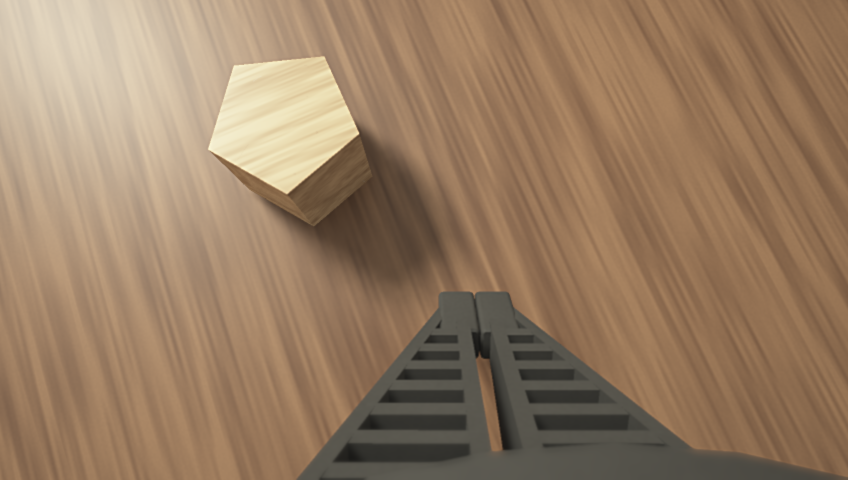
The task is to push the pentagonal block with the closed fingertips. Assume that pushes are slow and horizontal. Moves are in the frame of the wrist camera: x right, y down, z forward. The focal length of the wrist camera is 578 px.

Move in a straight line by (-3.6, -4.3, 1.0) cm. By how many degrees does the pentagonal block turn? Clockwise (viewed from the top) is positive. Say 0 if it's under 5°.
-20
